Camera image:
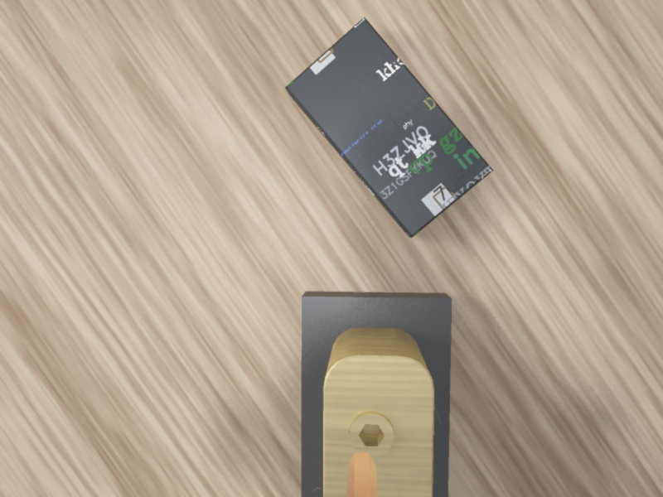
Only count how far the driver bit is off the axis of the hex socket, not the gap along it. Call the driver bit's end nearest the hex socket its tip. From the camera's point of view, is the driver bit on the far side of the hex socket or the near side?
The far side
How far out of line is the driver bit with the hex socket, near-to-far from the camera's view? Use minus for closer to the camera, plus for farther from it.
+0.8 mm
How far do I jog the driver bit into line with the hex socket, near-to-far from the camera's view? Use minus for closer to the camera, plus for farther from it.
-0.8 mm
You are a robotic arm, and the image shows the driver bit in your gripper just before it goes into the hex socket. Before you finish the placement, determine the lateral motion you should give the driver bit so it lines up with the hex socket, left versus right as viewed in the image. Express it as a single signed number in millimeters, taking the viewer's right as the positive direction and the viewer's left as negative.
+1.9 mm
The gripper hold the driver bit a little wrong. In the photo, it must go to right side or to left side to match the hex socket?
Right side
